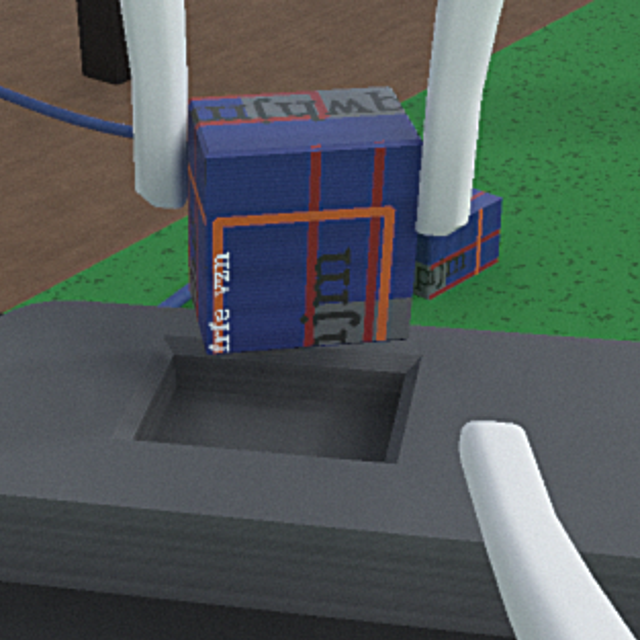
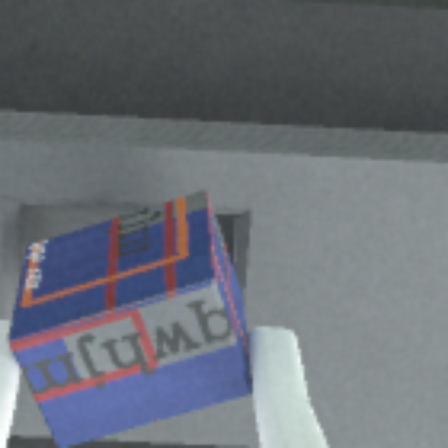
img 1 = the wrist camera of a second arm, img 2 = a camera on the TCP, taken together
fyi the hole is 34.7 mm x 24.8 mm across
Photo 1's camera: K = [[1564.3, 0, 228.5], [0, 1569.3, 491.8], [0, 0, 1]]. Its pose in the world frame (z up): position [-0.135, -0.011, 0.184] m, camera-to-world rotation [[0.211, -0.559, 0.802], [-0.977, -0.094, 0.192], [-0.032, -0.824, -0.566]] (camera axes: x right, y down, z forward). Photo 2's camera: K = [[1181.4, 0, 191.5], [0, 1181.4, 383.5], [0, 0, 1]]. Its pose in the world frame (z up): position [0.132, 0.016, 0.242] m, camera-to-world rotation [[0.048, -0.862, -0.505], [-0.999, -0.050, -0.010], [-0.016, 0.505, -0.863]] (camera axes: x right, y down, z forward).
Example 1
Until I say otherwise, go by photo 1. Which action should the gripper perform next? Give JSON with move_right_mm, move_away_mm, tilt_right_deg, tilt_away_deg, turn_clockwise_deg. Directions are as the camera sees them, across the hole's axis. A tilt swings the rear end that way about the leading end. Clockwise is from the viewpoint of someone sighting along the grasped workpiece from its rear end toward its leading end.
{"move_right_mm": -3.5, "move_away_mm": -6.8, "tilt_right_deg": -2, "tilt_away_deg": 2, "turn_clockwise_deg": 21}
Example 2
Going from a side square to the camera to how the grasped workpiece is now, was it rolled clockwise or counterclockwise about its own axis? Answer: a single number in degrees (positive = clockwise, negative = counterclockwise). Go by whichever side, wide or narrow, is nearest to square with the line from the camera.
-11.6
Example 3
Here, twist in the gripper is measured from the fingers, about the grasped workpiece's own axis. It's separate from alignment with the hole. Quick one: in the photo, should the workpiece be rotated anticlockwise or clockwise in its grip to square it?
It should be rotated clockwise in its grip.
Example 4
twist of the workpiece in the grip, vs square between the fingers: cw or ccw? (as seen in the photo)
ccw
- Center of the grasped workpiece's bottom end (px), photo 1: [296, 316]
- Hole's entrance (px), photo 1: [271, 395]
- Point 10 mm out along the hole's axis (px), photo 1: [270, 332]
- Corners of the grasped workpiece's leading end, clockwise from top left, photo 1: [193, 293], [375, 280], [403, 340], [210, 355]
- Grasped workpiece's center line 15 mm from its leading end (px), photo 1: [299, 218]
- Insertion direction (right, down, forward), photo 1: [0.03, 0.82, 0.57]
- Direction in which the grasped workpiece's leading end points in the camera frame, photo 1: [0.00, 0.80, 0.60]
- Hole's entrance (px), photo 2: [124, 286]
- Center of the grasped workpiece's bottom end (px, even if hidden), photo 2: [136, 268]
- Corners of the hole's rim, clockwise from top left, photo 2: [14, 208], [238, 219], [227, 359], [18, 348]
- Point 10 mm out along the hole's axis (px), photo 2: [120, 314]
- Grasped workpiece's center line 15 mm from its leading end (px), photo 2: [134, 316]
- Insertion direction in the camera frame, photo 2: [0.02, -0.50, 0.86]
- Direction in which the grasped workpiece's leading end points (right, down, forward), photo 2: [-0.03, -0.53, 0.85]
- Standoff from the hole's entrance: 9 mm
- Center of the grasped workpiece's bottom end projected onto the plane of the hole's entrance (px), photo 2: [139, 244]
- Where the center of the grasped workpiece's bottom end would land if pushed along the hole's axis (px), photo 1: [296, 370]
